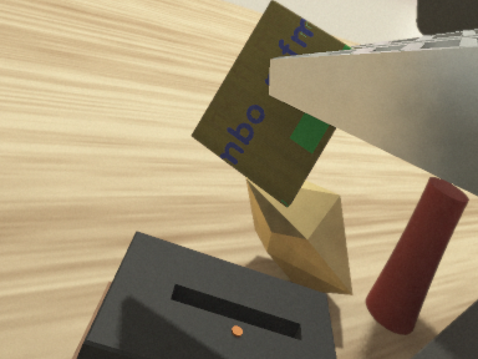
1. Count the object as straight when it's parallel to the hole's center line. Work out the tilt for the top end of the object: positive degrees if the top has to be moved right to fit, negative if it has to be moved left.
-7°

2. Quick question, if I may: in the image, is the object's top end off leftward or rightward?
It is off 7° rightward.

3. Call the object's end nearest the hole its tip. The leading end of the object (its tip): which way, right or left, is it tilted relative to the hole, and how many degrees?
Left, 7°

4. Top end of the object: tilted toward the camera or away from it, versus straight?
Away

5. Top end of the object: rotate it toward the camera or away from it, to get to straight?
Toward

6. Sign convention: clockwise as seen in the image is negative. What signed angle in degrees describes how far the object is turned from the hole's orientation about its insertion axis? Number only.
-24

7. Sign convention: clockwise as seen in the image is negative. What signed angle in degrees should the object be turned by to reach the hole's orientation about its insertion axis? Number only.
24

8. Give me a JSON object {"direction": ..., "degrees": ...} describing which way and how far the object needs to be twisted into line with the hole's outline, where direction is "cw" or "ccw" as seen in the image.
{"direction": "ccw", "degrees": 24}

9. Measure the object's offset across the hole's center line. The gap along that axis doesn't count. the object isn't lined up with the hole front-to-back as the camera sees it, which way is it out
back, away from the camera

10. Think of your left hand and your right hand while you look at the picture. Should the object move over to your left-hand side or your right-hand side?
It should move over to the right-hand side.
